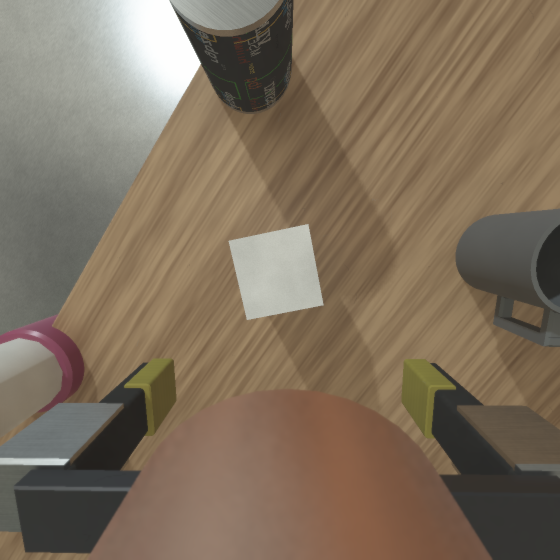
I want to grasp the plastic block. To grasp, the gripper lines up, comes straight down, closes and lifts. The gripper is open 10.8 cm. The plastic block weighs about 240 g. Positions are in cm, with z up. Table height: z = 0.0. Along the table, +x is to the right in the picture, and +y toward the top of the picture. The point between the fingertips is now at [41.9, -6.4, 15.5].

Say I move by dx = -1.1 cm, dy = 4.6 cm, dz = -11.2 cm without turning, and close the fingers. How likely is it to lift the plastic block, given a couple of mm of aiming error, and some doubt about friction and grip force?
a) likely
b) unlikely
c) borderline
a

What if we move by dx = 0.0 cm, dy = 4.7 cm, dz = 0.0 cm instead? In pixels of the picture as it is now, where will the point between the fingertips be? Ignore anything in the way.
[288, 284]

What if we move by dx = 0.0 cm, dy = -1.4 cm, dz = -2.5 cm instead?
[287, 380]
